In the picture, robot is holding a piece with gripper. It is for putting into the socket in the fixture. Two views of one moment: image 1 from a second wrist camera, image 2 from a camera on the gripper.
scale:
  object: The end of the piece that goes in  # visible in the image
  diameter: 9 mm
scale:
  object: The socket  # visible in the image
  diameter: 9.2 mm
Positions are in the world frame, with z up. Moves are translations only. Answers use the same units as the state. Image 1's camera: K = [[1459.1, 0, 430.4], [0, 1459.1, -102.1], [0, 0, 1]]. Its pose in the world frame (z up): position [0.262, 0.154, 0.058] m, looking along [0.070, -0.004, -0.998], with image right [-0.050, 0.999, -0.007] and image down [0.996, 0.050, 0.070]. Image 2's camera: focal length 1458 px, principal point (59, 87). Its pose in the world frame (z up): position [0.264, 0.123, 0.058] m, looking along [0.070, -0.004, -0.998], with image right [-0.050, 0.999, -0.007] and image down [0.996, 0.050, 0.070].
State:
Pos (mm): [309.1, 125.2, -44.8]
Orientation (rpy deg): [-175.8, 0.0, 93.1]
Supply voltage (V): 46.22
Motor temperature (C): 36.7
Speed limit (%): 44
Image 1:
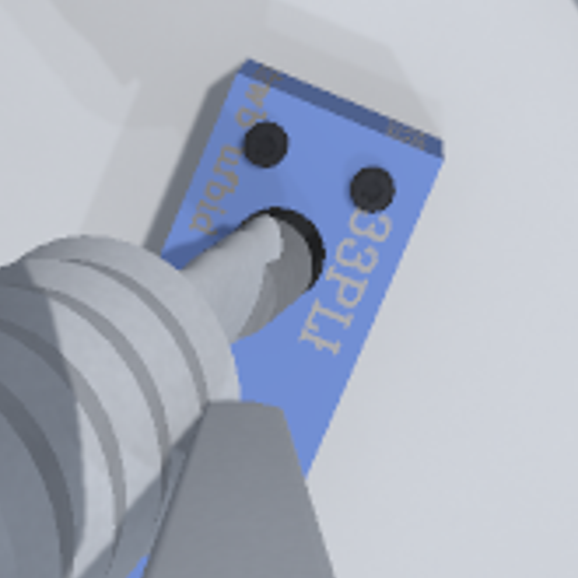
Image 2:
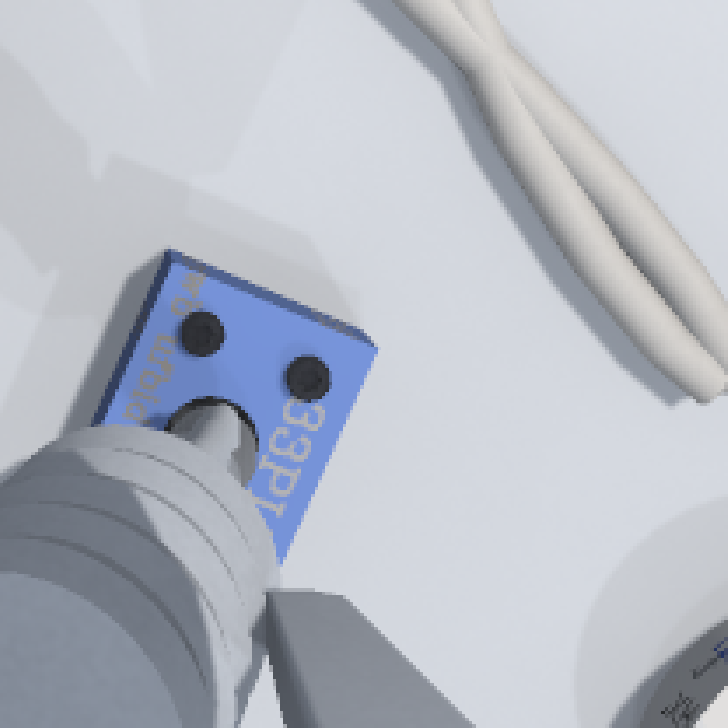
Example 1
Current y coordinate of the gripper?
125.2 mm
